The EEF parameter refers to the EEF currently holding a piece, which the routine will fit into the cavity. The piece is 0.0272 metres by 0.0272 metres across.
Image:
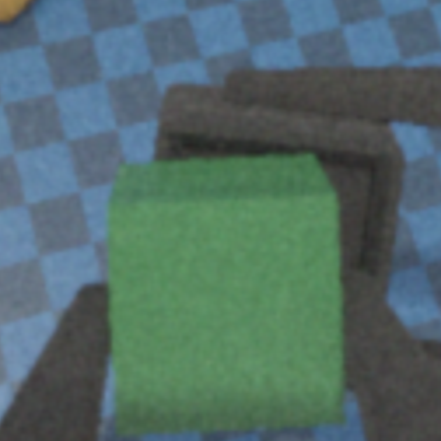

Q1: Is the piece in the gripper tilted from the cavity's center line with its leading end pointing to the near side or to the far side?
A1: Far side

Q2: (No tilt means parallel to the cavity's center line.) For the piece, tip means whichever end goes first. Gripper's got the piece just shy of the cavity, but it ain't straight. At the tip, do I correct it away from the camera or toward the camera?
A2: Toward

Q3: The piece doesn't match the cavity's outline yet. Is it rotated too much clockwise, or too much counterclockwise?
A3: It's rotated too much counterclockwise.

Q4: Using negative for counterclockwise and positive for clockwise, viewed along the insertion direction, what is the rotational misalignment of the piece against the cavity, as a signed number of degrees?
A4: -9°

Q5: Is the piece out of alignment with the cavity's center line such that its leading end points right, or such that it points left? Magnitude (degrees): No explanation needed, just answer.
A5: 2 degrees left

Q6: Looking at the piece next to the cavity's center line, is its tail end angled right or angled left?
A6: Right

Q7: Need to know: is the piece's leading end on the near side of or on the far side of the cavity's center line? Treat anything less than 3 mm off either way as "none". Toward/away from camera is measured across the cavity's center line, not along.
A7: none

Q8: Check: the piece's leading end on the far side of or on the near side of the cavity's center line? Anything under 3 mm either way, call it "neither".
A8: neither

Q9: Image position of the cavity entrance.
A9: [268, 251]

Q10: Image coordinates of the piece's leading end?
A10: [220, 254]

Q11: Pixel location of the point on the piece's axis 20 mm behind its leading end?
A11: [224, 291]

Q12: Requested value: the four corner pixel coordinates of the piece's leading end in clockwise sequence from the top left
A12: [120, 163], [312, 154], [320, 346], [128, 355]

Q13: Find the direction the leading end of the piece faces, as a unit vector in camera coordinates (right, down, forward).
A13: [-0.03, 0.00, 1.00]

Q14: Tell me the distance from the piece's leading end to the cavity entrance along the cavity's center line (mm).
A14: 2

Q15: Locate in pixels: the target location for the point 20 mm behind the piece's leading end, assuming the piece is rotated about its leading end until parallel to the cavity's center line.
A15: [220, 312]

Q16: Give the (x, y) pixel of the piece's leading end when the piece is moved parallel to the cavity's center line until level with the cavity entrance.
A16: [220, 248]

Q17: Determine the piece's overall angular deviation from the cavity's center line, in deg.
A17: 8
